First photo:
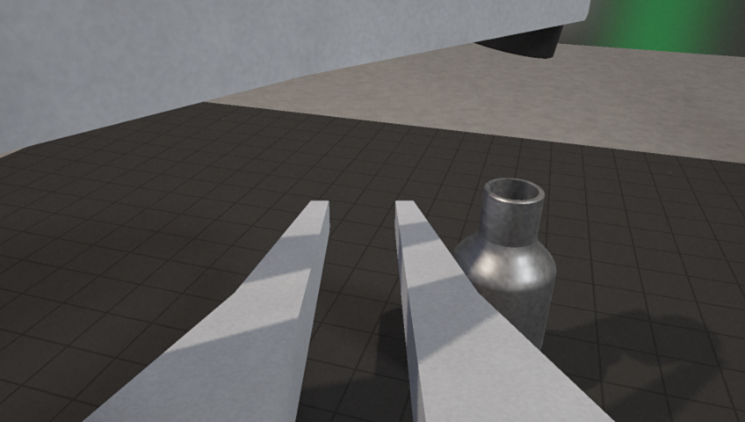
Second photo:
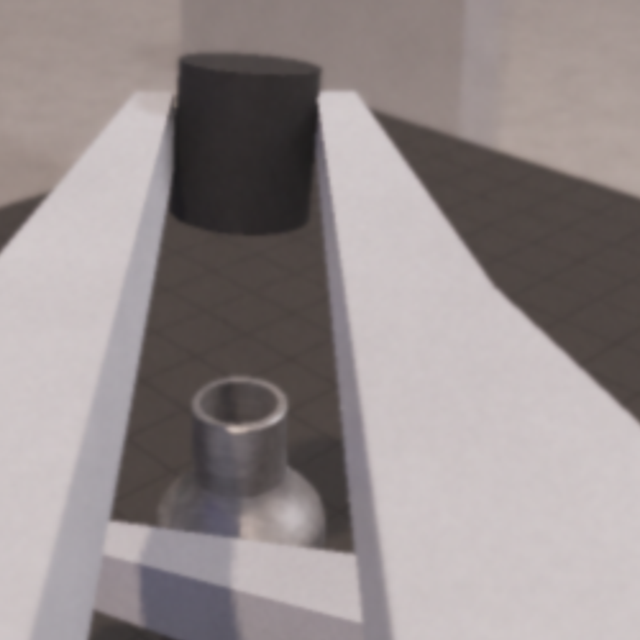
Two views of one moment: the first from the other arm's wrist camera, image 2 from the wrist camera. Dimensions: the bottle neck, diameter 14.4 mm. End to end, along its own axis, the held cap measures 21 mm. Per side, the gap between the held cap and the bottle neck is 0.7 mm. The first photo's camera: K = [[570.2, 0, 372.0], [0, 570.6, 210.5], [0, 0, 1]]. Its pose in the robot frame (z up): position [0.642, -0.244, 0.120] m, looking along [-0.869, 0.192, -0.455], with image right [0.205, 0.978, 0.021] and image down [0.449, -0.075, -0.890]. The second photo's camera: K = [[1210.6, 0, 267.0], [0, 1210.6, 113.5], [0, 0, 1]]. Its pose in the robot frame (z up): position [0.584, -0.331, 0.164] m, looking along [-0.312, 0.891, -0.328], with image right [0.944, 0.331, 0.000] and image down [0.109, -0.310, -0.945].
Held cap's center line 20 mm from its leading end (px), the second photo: (250, 68)
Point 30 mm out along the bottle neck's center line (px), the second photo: (237, 218)
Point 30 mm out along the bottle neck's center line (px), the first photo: (532, 62)
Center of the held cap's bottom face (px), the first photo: (507, 46)
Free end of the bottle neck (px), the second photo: (239, 402)
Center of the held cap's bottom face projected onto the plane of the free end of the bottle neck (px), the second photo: (240, 434)
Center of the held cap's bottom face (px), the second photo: (239, 215)
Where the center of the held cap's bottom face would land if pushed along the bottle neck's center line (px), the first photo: (488, 197)
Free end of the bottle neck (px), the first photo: (514, 189)

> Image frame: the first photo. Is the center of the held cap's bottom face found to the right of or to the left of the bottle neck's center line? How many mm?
Left, 5.7 mm

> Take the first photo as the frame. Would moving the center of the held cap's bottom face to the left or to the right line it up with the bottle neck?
Right
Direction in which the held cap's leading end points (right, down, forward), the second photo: [-0.08, 0.98, 0.18]

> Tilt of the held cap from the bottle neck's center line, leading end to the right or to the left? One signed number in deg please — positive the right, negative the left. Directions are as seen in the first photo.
-9

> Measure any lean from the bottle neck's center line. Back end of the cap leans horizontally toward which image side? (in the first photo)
Right

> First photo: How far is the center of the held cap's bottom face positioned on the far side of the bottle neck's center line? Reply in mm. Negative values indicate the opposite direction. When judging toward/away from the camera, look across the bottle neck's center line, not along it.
-6.4
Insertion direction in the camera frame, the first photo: [-0.02, 0.89, 0.46]
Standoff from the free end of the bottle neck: 34.3 mm

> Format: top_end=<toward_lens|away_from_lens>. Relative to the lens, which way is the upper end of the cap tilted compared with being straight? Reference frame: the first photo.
top_end=away_from_lens

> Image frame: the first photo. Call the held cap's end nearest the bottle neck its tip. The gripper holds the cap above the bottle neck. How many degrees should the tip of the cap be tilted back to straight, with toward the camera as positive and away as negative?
-3°
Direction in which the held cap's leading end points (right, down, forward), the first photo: [-0.19, 0.88, 0.43]

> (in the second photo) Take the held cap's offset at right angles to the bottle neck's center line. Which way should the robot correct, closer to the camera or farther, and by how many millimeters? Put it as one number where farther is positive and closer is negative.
+8.5 mm

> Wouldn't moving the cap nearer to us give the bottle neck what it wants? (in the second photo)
No
